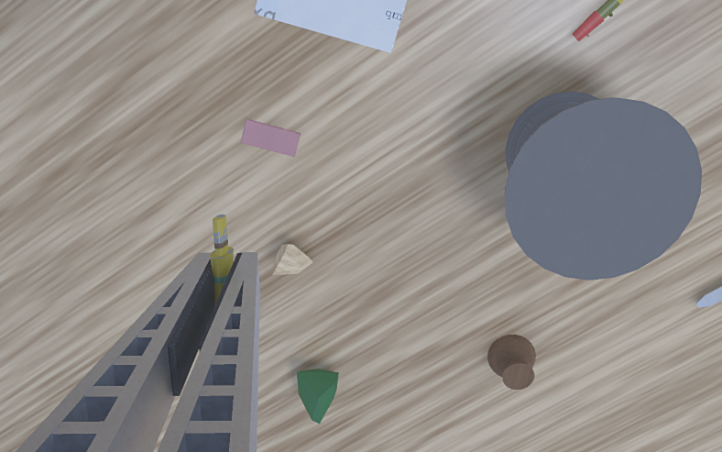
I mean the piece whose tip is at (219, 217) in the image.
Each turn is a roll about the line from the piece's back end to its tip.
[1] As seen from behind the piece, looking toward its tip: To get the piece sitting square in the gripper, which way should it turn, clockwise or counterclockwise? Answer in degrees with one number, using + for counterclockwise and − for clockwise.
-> -19
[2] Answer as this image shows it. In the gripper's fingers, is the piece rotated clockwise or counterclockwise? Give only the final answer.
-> clockwise
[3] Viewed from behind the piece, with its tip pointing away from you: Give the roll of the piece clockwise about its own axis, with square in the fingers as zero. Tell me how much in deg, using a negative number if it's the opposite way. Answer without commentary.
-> -19
